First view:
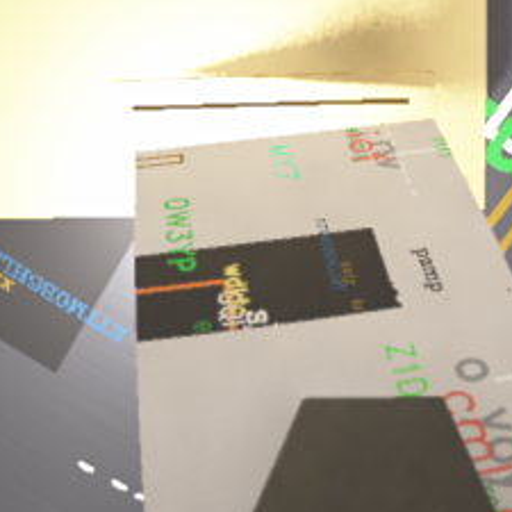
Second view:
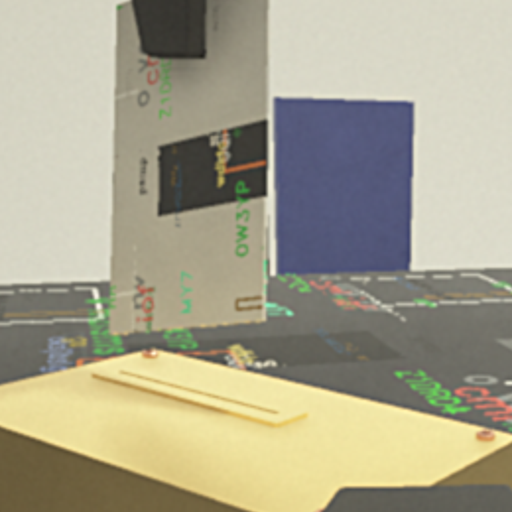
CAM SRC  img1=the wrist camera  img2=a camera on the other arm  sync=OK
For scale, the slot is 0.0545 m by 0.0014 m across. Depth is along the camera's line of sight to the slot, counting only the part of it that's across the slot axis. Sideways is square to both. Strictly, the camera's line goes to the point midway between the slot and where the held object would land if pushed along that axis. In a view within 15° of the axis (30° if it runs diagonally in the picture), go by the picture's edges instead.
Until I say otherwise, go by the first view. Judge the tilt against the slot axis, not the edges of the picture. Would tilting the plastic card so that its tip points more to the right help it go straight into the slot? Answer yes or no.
yes
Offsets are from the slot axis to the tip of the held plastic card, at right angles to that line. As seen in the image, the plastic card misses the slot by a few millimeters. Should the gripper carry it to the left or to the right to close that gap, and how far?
To the left, 5.1 mm
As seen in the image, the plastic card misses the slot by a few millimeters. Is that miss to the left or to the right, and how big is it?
To the right, 5.1 mm
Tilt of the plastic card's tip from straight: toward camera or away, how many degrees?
Toward, 11°
